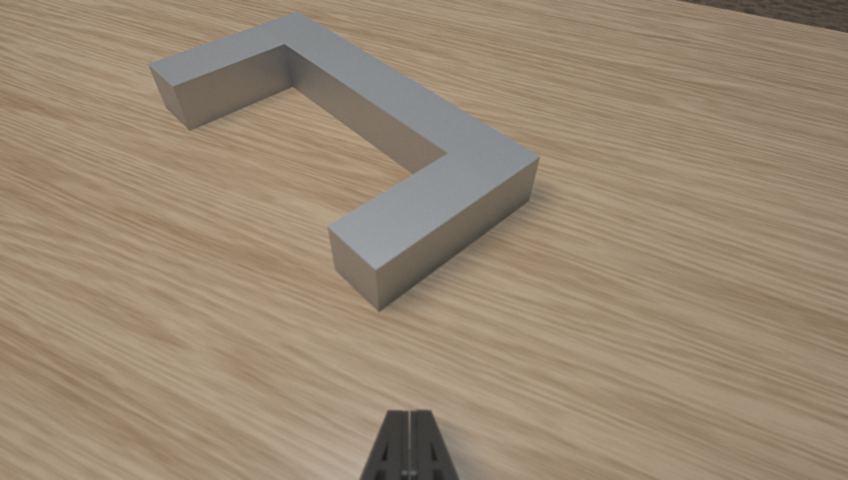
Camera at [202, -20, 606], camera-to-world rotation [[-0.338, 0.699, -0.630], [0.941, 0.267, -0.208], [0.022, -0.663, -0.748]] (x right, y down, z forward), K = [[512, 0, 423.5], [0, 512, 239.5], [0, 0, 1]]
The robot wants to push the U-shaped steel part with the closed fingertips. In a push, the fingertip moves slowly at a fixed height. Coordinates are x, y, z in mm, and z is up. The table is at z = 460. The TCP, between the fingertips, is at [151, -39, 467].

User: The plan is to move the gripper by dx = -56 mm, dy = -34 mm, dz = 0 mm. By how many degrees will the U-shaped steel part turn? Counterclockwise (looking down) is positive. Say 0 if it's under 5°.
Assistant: 0

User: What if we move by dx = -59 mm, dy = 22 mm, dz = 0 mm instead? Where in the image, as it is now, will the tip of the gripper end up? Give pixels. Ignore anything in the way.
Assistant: [533, 288]
